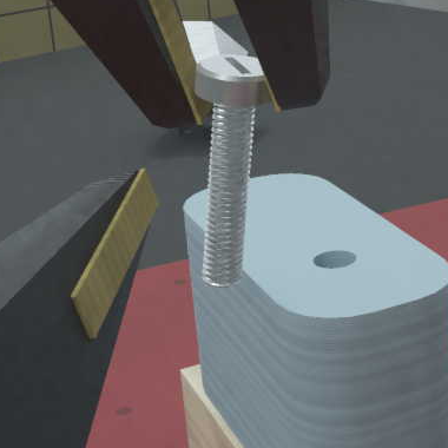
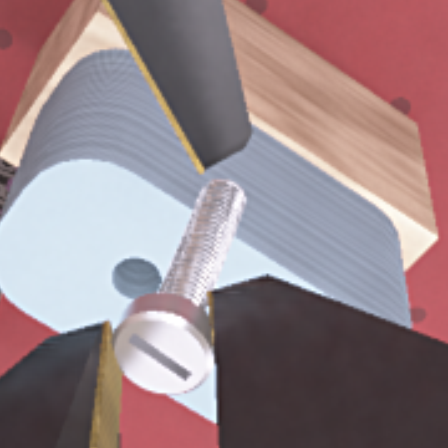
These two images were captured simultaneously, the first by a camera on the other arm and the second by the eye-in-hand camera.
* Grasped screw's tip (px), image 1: [221, 278]
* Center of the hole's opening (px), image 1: [334, 259]
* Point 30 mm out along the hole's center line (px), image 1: [321, 71]
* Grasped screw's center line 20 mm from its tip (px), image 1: [230, 153]
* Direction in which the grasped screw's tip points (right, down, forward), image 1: [-0.11, 0.95, 0.29]
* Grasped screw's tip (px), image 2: [223, 197]
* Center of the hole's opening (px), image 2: [136, 278]
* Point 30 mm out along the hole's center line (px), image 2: [111, 421]
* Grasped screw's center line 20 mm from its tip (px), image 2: [188, 286]
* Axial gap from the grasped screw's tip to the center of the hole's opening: 0.6 mm
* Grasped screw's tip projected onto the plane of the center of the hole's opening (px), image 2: [223, 194]
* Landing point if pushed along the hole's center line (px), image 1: [222, 282]
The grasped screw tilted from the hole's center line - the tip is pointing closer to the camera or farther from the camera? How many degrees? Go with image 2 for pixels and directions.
3.4° closer
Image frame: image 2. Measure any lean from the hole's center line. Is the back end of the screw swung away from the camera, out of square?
Yes
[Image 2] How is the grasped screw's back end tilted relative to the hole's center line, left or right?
Left
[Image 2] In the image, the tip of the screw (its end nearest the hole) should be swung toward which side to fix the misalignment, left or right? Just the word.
left
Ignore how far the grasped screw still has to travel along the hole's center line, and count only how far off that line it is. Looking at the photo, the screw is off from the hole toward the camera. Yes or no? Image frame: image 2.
Yes
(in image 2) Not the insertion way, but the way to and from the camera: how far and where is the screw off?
14.7 mm too close to the camera
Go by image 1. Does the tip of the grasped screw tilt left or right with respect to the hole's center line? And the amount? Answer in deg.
9.1° left
